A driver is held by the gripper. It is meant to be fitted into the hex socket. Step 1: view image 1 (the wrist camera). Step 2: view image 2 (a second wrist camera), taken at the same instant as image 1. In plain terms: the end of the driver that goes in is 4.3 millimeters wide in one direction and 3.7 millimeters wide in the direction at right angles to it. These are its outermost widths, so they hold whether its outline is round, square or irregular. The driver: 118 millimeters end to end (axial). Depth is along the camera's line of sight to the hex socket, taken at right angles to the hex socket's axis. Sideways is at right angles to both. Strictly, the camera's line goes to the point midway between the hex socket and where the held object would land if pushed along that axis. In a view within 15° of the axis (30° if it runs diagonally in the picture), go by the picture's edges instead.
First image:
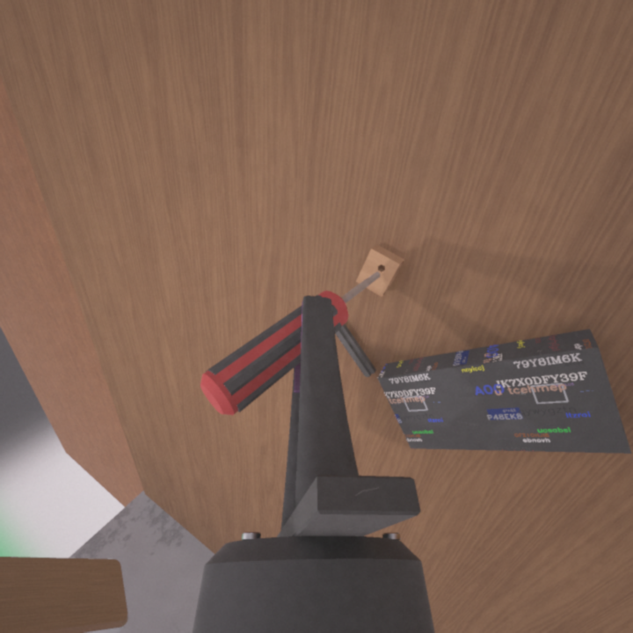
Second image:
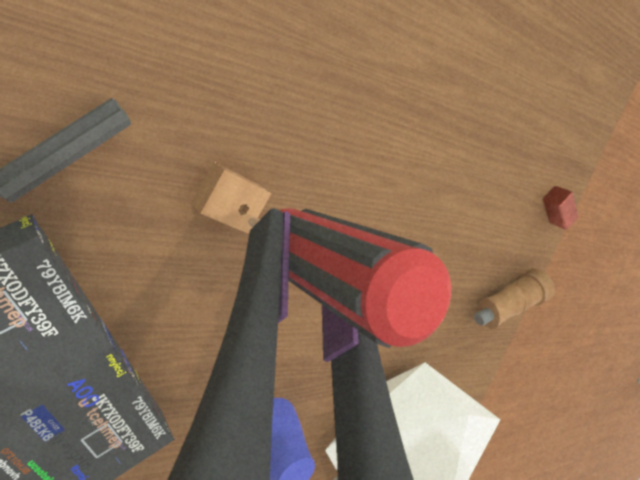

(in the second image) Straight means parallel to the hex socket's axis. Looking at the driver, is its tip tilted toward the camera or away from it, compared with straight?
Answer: away
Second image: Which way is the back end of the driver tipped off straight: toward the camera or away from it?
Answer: The back end is tipped toward the camera.
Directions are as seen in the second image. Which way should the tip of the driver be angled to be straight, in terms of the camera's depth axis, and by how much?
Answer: Toward the camera, 17.2°
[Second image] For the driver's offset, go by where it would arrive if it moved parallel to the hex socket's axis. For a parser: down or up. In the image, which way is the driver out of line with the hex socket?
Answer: down
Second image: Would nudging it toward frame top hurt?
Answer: No
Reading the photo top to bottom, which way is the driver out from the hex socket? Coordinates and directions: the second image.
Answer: Toward the bottom
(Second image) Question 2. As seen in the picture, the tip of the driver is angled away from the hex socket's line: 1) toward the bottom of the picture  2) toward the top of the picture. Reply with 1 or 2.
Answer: 1
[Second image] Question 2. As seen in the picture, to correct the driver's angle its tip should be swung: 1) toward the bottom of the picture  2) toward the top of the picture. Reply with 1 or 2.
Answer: 2
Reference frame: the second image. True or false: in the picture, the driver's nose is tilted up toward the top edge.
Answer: False
